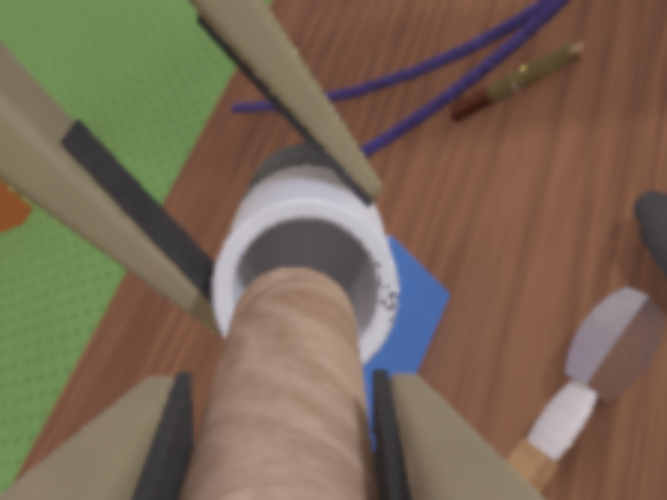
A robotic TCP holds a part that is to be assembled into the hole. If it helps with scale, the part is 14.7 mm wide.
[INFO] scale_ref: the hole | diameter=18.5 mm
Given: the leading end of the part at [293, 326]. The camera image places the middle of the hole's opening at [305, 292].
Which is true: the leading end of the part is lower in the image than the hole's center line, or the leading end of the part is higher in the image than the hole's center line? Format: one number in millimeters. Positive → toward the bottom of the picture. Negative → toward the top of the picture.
1.5
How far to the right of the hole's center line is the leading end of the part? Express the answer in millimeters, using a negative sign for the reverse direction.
-1.3
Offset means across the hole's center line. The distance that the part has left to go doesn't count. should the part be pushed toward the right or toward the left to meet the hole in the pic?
toward the right
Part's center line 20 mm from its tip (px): [289, 379]
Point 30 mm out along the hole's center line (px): [302, 363]
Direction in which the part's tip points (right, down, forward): [-0.01, 0.02, 1.00]
